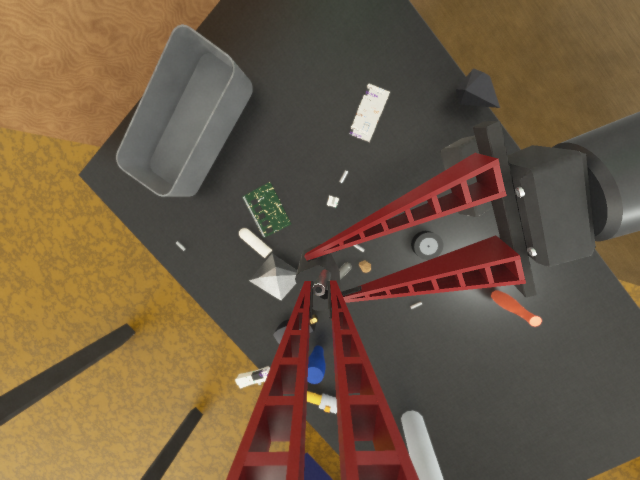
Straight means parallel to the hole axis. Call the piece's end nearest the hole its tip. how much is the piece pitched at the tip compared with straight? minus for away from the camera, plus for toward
-7°
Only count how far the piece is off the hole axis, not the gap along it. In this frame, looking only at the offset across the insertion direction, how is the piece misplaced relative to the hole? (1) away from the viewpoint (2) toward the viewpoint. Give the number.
2
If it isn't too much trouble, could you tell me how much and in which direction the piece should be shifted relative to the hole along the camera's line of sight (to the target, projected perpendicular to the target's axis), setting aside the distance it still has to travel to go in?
19.0 mm away from the camera
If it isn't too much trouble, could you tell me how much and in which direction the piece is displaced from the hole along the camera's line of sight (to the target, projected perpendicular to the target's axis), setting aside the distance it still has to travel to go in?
19.0 mm toward the camera
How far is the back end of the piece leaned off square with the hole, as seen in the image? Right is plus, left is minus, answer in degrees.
-8°
